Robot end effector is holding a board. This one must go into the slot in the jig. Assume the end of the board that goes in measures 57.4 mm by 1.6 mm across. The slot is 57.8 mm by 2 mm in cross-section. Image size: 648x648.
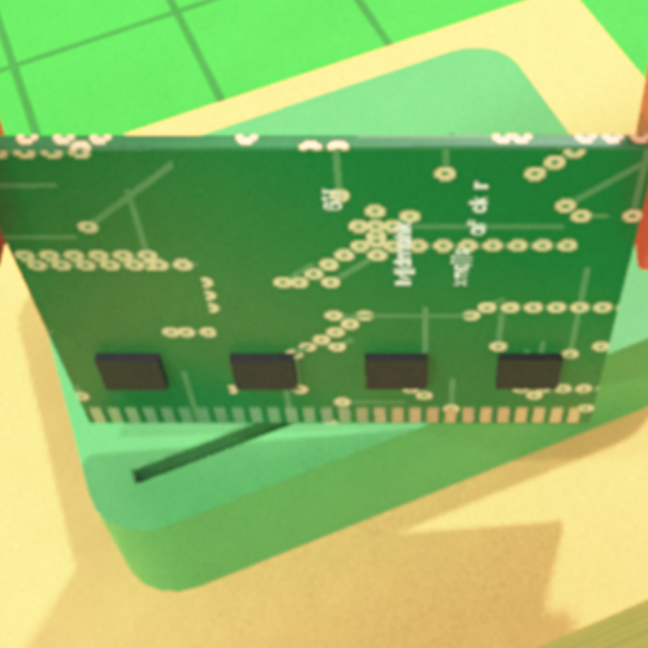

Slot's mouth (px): [365, 387]
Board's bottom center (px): [339, 417]
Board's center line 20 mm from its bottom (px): [330, 327]
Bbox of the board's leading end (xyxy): [97, 411, 581, 424]
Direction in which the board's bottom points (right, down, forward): [0.00, 0.57, 0.82]
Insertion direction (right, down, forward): [0.10, 0.66, 0.75]
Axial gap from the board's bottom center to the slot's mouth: 3 mm
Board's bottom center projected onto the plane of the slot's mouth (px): [343, 431]

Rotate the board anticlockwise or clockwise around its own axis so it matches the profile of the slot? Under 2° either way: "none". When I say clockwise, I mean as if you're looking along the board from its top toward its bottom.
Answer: Anticlockwise

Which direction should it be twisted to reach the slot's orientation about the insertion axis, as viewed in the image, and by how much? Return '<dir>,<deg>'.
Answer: counterclockwise,22

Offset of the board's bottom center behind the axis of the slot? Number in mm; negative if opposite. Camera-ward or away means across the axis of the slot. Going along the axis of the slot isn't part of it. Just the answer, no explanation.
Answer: -5

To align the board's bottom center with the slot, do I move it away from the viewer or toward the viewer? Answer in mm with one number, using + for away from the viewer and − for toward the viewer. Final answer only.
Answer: +5

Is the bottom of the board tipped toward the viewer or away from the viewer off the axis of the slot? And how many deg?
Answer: Away, 8°

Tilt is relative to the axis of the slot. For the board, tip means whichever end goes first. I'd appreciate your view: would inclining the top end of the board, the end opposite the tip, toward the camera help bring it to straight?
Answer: No

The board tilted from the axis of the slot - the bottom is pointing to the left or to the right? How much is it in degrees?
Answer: Left, 4°

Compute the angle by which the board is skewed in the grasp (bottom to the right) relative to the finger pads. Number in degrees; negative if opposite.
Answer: 0
